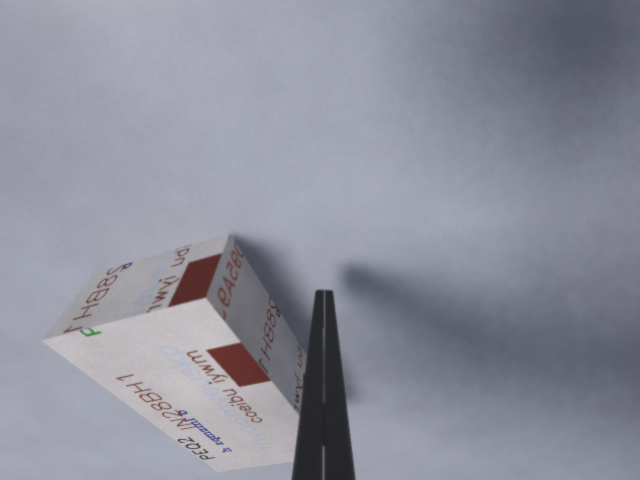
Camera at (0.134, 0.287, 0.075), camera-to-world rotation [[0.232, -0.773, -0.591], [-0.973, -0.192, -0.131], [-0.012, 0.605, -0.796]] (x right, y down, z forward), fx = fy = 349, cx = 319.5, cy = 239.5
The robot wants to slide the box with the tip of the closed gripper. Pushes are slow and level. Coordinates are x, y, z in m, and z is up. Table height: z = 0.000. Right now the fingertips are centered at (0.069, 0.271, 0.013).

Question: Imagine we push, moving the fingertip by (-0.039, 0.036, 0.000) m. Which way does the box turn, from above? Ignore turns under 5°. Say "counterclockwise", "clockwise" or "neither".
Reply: counterclockwise
